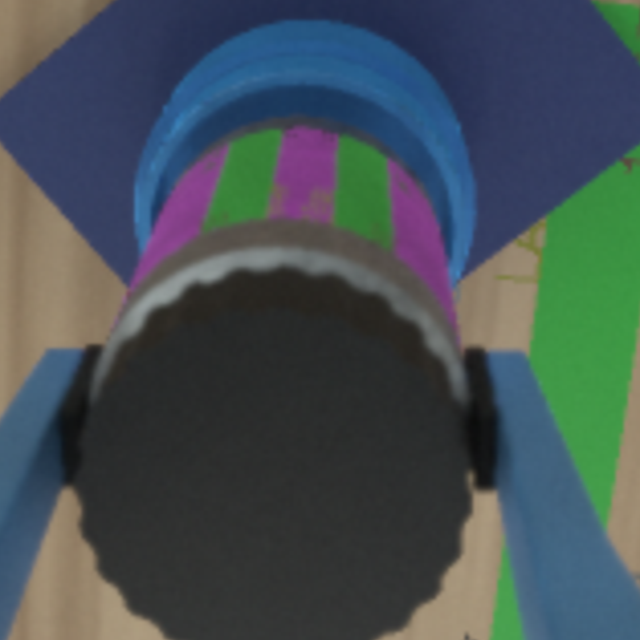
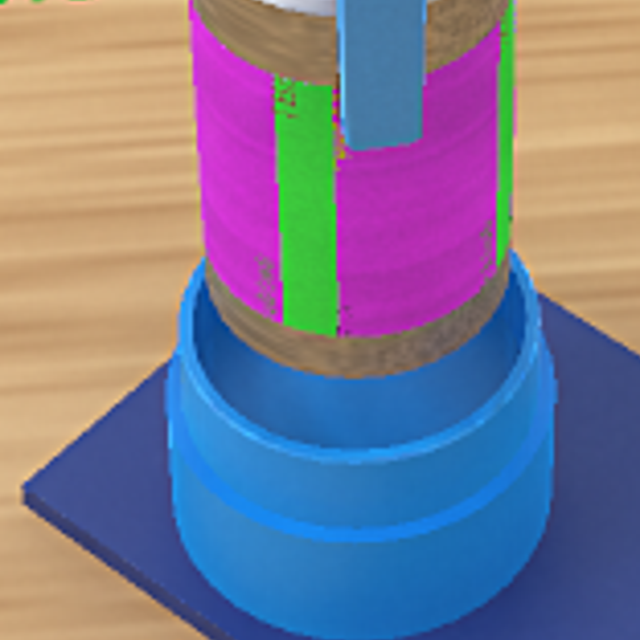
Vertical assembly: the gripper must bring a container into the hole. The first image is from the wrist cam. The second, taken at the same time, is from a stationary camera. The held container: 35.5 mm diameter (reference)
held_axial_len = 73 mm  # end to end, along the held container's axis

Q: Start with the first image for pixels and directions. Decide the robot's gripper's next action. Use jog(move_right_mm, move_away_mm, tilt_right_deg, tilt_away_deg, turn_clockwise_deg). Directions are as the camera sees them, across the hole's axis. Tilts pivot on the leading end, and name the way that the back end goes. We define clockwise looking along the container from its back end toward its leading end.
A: jog(0.0, 0.0, 0, 0, 0)

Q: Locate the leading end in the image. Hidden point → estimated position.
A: (299, 251)

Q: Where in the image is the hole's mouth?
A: (301, 233)

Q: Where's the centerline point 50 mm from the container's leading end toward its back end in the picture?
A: (283, 396)

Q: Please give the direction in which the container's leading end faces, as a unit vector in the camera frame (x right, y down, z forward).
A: [-0.07, -0.32, 0.94]

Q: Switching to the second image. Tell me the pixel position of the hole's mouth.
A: (359, 317)

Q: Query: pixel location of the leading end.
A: (358, 271)

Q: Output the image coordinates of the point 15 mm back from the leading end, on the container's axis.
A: (356, 184)

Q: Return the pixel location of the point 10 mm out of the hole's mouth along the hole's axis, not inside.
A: (358, 261)

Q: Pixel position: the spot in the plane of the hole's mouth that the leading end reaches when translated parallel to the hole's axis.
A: (359, 317)

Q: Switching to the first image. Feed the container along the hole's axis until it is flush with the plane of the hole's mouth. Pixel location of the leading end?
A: (301, 233)
